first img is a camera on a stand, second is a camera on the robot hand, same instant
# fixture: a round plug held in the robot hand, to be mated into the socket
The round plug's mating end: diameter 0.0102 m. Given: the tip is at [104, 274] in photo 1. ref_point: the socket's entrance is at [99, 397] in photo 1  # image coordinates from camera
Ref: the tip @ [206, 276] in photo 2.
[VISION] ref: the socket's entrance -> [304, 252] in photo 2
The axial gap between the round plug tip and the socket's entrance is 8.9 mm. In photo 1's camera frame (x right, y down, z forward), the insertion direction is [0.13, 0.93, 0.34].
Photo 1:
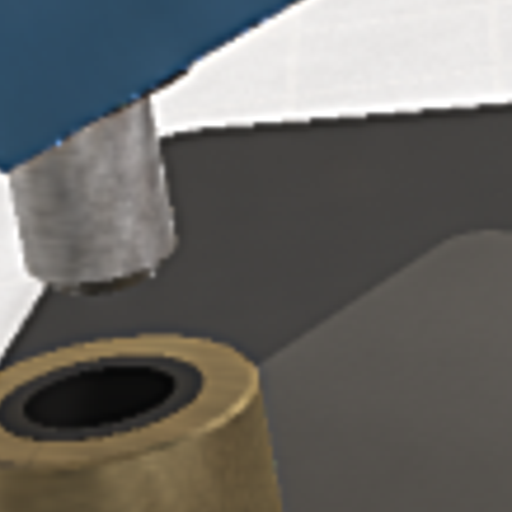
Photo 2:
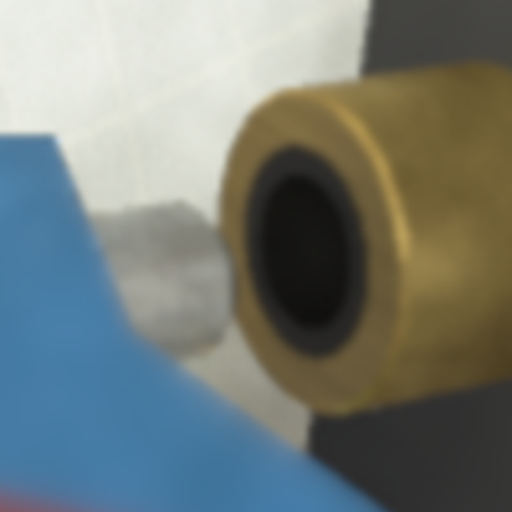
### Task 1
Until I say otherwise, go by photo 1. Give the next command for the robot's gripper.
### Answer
Shift the round plug 2 mm to the left and 1 mm further from the camera. Then push it straight in.
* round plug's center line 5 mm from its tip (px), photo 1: [91, 205]
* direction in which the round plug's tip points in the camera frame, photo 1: [0.13, 0.93, 0.34]
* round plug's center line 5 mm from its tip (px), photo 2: [140, 287]
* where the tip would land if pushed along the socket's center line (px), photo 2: [322, 256]
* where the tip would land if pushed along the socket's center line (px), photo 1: [127, 397]
